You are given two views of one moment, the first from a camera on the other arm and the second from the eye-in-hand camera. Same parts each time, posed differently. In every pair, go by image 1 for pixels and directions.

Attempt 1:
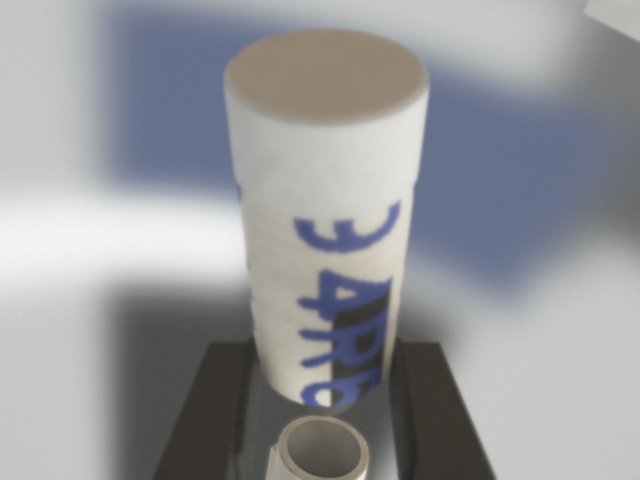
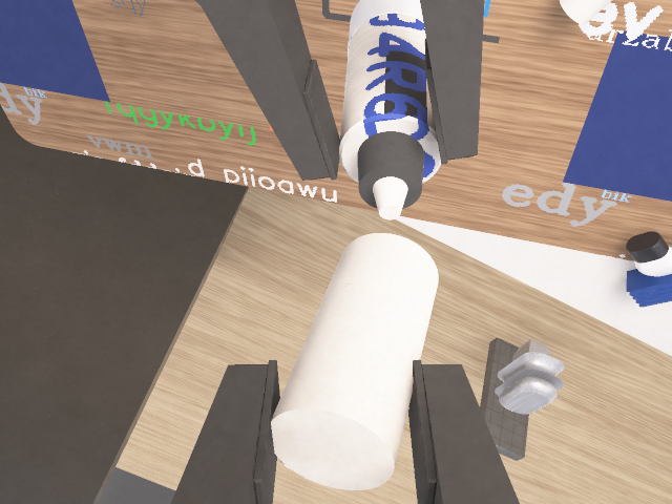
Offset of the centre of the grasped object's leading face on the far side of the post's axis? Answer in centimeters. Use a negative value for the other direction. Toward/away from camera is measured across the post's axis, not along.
0.0
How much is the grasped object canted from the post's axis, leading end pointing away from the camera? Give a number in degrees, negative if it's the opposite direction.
14

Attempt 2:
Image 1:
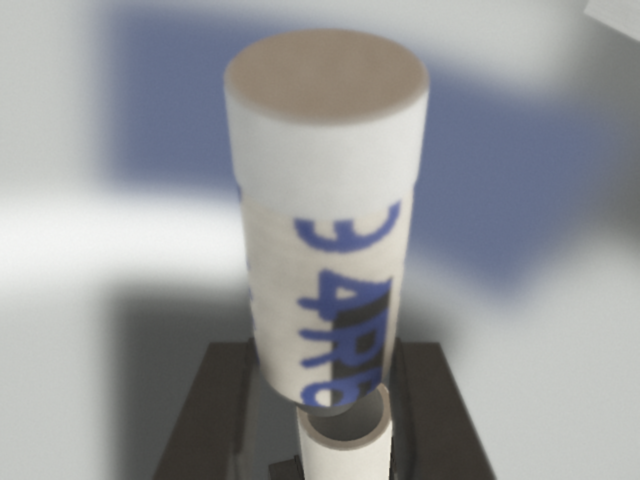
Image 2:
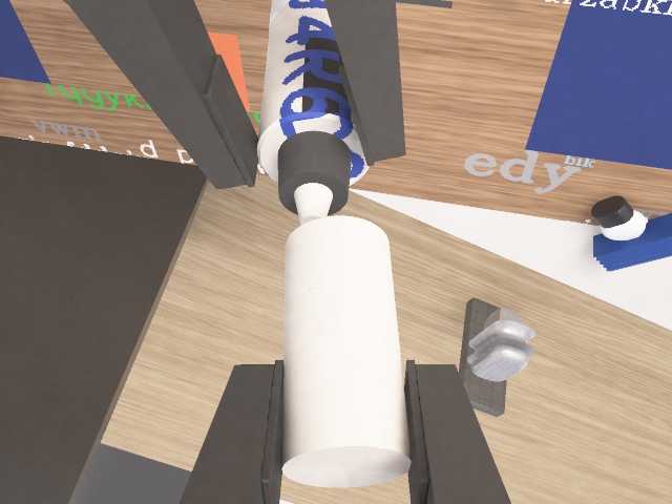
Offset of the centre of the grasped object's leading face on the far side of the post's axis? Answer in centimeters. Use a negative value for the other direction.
0.2
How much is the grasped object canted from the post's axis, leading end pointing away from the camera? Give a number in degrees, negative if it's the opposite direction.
0
